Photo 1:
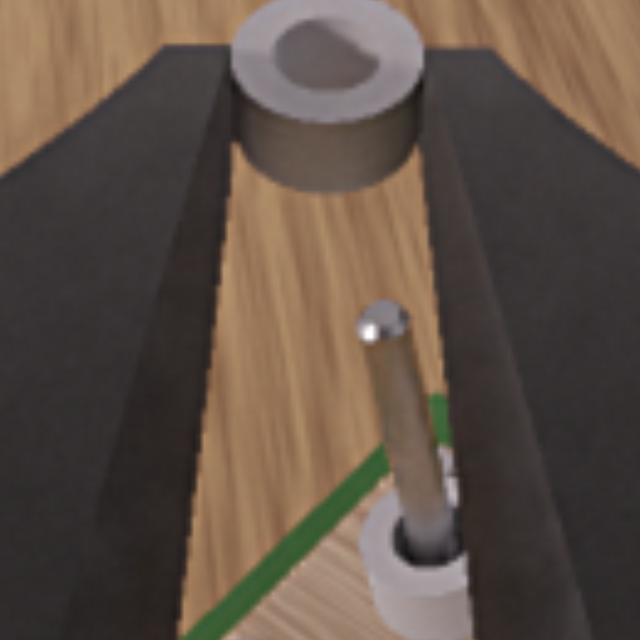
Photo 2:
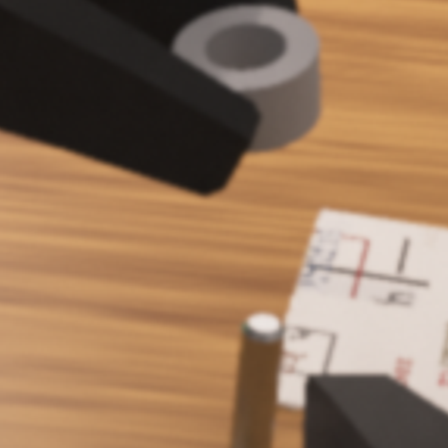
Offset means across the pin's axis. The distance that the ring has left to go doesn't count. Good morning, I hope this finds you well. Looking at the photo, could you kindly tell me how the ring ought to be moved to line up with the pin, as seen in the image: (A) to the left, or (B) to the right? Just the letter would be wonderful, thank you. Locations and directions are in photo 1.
B
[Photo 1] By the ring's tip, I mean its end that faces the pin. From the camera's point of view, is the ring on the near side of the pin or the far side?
The near side.
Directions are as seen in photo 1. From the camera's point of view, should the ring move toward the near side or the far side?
Toward the far side.
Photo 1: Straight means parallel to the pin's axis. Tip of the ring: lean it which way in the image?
Right
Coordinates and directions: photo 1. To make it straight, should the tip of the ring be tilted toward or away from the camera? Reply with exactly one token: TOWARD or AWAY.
TOWARD
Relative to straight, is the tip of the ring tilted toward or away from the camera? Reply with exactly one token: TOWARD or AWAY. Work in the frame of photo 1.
AWAY
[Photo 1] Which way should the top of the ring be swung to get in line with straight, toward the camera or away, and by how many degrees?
Away from the camera, 7.9°
